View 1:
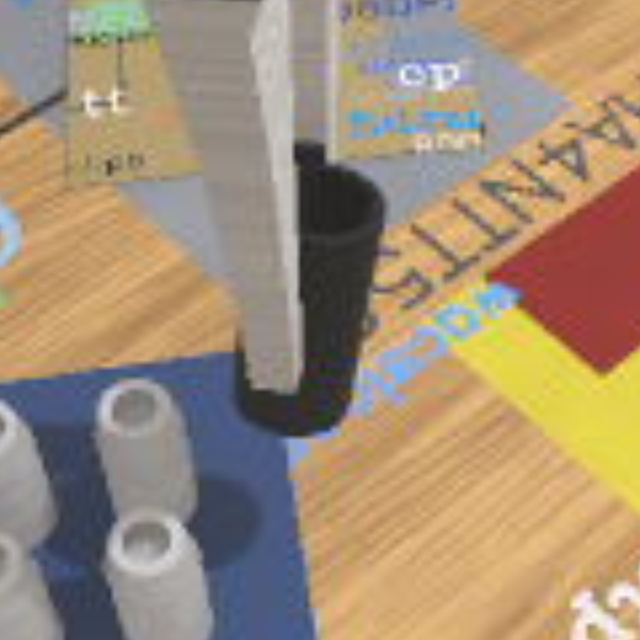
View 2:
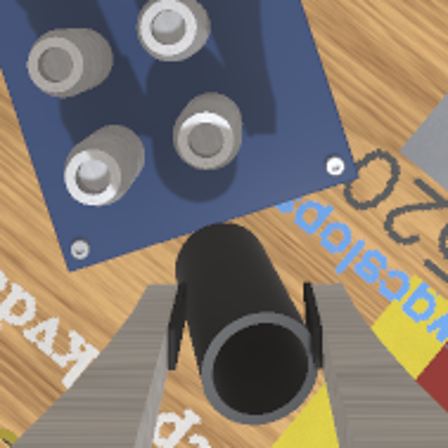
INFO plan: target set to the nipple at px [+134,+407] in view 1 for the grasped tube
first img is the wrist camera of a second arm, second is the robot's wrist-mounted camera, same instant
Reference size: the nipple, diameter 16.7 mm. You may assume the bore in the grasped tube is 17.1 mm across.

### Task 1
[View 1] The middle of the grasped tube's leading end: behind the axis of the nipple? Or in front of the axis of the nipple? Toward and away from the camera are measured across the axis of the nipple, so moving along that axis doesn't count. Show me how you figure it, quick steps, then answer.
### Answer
Leading end at (291,395), nipple at (134,407)
Gap along the axis ≈ 4.8 mm
Pushed straight on, it lands at (292,411)
Its miss has a component of 28.4 px toward the viewer
Scale that way ≈ 4.59 px/mm
Offset = 28.4 / 4.59 = 6.2 mm
So: in front

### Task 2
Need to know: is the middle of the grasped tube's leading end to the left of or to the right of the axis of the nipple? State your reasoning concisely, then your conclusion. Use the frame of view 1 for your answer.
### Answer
Leading end at (291,395), nipple at (134,407)
Gap along the axis ≈ 4.8 mm
Pushed straight on, it lands at (292,411)
Its miss has a component of 155.6 px to the right
Scale that way ≈ 5.66 px/mm
Offset = 155.6 / 5.66 = 27.5 mm
So: right

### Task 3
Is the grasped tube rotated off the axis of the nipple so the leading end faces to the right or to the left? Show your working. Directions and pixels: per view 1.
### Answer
Leading end at (291,395)
30 mm back along its center line: (311,261)
If it were straight, that would be at (281,283)
The difference has a component of 34.0 px to the right
At about 6.28 px/mm, that's 34.0 / 6.28 = 5.4 mm
Its back end leans asin(5.4 / 30) = 10° that way, so its leading end points to the left
So: left

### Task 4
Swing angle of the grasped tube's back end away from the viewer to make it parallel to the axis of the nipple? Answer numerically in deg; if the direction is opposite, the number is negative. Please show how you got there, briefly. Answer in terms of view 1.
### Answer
Leading end at (291,395)
30 mm back along its center line: (311,261)
If it were straight, that would be at (281,283)
The difference has a component of 20.4 px away from the viewer
At about 4.8 px/mm, that's 20.4 / 4.8 = 4.2 mm
Its back end leans asin(4.2 / 30) = 8° that way, so its leading end points toward the viewer
So: -8
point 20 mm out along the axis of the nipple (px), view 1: (118,338)
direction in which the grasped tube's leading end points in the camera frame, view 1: [-0.14, 0.71, 0.69]
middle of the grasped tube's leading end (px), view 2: (220,266)
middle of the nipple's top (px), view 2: (205,140)
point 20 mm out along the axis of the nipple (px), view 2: (201,154)
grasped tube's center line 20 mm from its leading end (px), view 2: (237,308)
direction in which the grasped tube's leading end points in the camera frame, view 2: [-0.18, -0.12, 0.98]
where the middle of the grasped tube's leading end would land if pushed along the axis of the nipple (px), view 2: (221,259)
